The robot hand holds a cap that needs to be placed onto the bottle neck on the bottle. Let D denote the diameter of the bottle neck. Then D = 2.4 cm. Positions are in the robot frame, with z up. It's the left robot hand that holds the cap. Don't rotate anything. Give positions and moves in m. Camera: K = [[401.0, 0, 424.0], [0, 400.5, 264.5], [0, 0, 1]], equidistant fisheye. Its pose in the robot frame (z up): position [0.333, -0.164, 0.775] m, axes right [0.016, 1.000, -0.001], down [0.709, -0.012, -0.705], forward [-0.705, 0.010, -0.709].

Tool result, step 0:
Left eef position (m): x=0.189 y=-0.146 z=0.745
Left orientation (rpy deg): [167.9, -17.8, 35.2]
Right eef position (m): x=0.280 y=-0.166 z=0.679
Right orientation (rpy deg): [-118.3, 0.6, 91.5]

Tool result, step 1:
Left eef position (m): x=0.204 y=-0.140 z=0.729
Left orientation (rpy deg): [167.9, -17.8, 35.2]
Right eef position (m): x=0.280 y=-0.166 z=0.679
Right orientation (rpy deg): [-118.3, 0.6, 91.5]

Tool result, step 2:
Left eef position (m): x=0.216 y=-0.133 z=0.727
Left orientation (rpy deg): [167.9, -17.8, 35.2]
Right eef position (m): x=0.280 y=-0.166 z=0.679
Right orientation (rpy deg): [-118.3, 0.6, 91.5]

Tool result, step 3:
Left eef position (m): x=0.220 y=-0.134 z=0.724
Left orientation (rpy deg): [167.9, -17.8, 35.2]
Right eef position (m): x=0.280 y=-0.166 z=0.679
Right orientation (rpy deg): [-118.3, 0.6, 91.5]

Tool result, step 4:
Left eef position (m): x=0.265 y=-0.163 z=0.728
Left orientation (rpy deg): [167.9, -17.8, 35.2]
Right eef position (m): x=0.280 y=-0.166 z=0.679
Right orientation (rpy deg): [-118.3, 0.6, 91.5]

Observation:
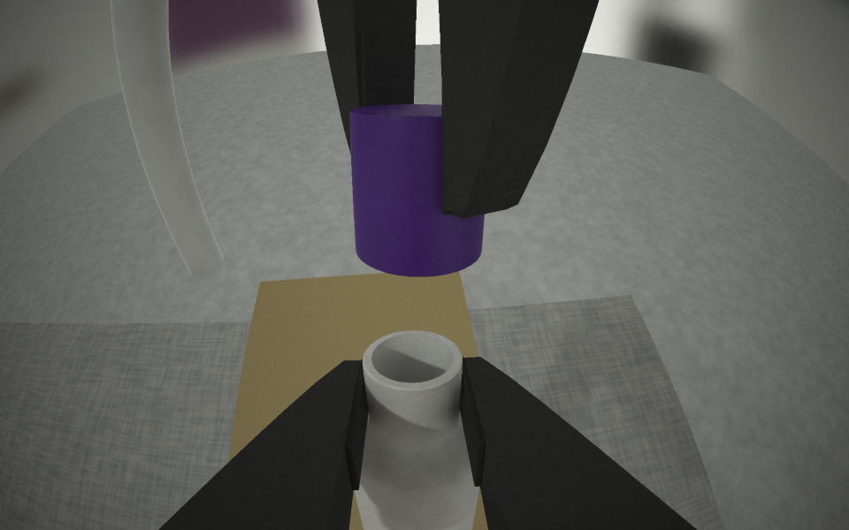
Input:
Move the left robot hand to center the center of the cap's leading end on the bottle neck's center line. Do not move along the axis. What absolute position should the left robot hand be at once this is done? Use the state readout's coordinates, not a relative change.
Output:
x=0.268 y=-0.165 z=0.729
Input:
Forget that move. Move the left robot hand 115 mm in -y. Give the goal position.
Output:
x=0.265 y=-0.278 z=0.728
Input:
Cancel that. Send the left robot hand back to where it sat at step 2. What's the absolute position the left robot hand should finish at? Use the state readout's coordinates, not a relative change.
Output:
x=0.216 y=-0.133 z=0.727
